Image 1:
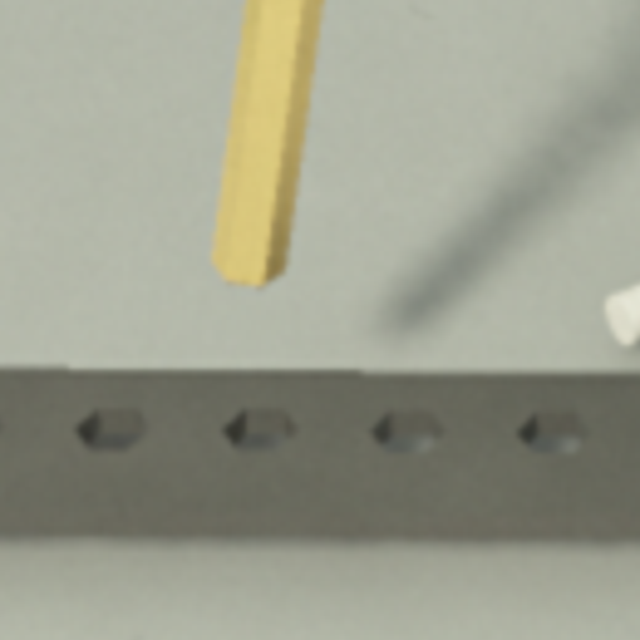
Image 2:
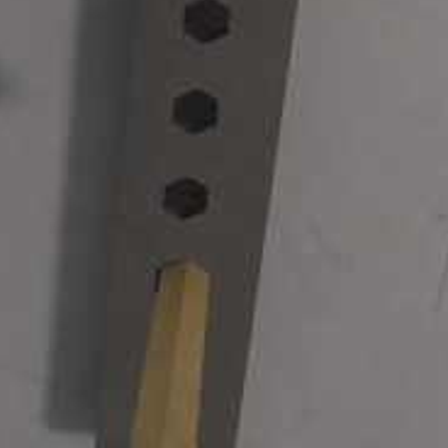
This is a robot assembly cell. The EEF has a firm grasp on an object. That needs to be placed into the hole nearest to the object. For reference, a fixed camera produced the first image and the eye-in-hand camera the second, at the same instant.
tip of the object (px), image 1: [248, 270]
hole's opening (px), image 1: [260, 430]
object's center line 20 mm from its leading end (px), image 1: [265, 140]
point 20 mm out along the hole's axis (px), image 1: [250, 310]
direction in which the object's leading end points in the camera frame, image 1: [-0.19, 0.87, 0.45]
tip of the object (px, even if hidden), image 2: [184, 283]
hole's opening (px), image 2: [185, 198]
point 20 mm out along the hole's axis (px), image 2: [184, 260]
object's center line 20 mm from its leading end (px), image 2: [175, 347]
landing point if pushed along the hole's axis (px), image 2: [185, 198]
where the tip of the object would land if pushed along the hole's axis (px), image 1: [261, 430]

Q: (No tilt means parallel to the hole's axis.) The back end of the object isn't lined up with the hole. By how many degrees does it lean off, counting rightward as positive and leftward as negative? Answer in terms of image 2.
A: -3°

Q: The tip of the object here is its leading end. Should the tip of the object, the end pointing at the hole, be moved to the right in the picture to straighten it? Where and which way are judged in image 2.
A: No

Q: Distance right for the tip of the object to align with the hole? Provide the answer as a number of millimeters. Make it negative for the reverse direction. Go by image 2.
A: 0.0

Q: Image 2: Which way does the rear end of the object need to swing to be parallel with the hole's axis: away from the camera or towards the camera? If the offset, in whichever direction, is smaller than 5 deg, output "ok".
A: away

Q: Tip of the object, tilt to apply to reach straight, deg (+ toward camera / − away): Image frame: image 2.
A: 10°
